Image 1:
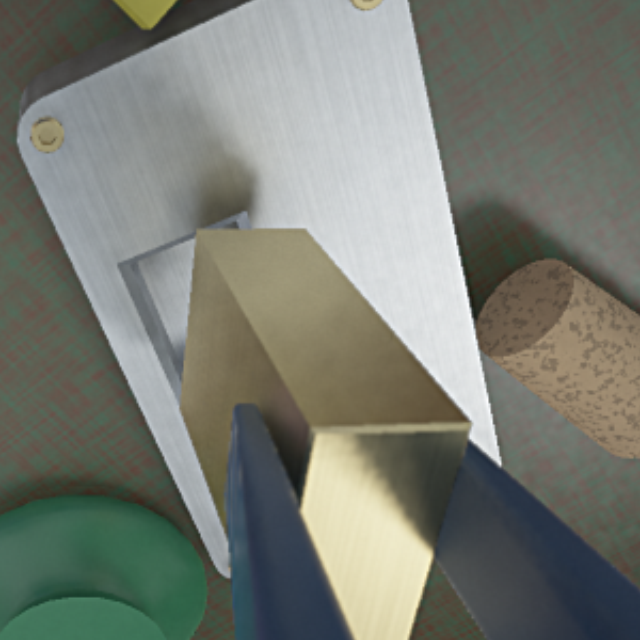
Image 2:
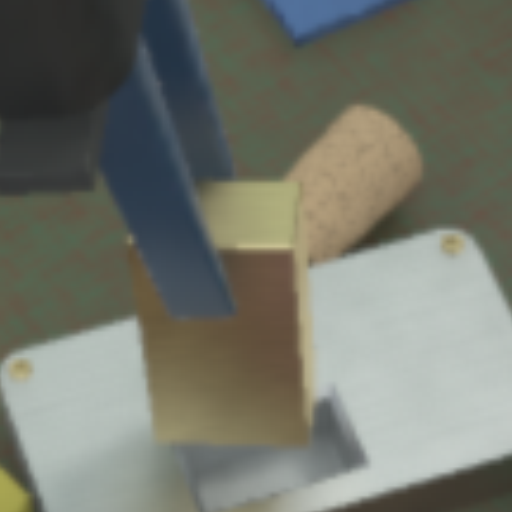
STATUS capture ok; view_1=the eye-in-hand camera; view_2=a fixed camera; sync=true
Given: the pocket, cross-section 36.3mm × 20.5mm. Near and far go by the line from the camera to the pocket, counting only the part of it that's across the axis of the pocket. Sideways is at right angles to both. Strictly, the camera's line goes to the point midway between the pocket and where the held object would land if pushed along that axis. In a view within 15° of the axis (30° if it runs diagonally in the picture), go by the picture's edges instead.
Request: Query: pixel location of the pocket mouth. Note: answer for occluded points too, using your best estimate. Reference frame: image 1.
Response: (215, 329)
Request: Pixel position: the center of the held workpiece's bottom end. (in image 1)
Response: (238, 322)
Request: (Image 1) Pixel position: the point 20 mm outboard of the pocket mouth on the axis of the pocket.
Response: (231, 385)
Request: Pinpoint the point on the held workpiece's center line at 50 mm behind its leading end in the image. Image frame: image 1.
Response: (327, 483)
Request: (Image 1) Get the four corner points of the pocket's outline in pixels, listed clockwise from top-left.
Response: (130, 269), (238, 225), (294, 385), (196, 420)
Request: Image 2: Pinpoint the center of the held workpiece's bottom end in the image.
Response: (236, 413)
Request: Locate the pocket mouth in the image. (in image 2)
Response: (268, 449)
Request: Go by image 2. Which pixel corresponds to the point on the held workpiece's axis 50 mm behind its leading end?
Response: (219, 259)
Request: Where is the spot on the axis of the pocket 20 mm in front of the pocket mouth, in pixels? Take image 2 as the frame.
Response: (266, 396)
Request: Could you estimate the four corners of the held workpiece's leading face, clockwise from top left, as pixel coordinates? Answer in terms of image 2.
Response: (167, 380), (313, 386), (307, 447), (157, 441)
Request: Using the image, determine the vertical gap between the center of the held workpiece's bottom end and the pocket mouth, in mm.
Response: 10 mm
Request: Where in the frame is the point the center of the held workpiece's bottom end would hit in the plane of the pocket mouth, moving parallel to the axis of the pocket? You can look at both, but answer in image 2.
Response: (237, 440)
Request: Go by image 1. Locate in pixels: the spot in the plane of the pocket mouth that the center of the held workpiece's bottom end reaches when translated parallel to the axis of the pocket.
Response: (229, 295)
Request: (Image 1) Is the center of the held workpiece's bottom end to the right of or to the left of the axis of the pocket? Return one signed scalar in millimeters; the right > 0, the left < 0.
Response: 4
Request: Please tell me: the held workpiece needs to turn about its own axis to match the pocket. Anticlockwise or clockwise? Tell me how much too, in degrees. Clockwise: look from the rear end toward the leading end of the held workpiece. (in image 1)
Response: Anticlockwise, 25 degrees
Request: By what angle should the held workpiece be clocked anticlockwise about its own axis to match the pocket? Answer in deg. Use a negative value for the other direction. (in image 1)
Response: 25
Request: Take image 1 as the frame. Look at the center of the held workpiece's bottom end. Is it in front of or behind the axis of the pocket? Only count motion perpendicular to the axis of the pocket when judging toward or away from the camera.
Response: In front
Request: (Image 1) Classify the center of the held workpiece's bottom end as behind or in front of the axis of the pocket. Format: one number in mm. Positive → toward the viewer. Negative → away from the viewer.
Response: 6
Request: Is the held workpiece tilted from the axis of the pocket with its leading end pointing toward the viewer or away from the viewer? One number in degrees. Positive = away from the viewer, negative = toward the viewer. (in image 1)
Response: 1
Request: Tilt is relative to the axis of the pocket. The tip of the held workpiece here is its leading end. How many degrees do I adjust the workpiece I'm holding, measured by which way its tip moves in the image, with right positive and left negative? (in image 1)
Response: 5°
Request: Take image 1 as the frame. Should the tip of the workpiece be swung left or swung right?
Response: It should be swung right.
